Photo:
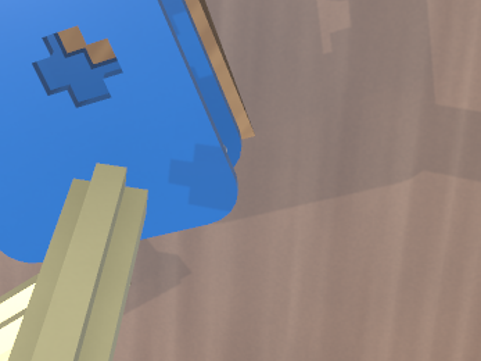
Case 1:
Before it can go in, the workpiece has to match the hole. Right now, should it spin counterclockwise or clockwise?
counterclockwise

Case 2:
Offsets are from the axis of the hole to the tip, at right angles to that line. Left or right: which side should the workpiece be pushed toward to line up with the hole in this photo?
left

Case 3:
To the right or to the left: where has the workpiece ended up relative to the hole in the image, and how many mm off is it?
To the right, 11.8 mm

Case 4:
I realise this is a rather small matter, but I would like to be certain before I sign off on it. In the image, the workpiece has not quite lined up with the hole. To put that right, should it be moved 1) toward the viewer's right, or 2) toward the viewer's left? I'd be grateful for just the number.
2

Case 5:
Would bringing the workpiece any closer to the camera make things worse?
No
